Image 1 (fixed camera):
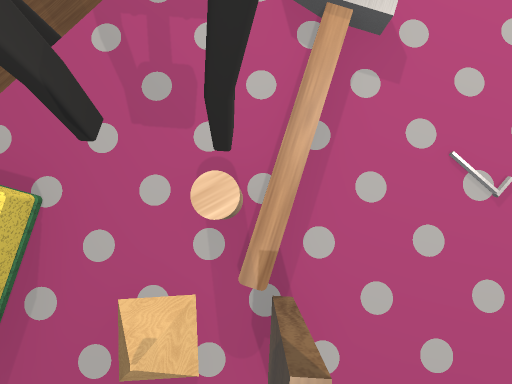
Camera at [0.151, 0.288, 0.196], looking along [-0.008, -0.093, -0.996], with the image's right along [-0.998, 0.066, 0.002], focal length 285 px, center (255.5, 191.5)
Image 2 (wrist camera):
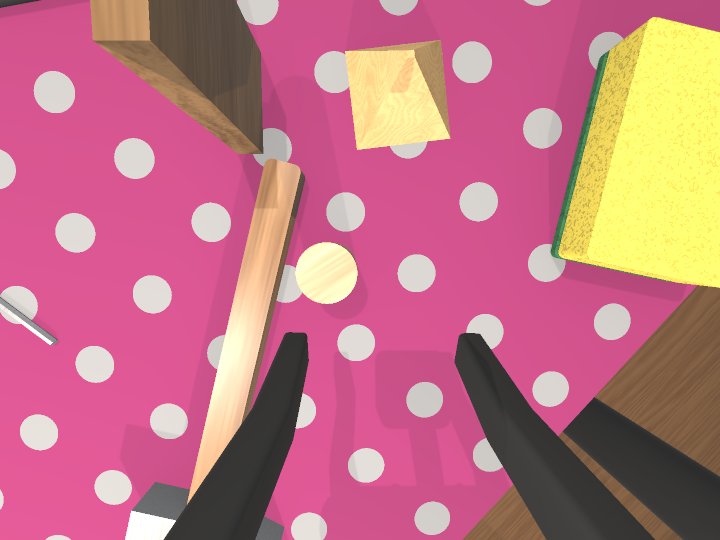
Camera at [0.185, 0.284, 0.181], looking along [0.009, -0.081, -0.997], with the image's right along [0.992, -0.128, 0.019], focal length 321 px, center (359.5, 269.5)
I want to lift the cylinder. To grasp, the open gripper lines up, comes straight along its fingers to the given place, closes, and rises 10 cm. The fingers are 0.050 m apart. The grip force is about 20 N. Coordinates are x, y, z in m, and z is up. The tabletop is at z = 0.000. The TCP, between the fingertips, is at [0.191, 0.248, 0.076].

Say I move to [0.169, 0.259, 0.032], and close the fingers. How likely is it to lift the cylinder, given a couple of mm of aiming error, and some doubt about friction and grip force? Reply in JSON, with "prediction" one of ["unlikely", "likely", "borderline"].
{"prediction": "unlikely"}

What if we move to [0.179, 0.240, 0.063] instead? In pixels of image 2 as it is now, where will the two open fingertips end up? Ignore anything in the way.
[286, 361] and [418, 362]

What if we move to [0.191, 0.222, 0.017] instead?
[331, 360] and [425, 361]

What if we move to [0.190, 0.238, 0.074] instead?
[311, 375] and [456, 376]

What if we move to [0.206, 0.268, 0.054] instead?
[348, 278] and [472, 279]

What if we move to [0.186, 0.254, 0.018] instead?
[313, 302] and [410, 302]

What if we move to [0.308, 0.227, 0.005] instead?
[537, 317] and [624, 317]

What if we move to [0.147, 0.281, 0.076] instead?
[162, 268] and [316, 270]

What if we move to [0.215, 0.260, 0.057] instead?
[371, 295] and [497, 296]
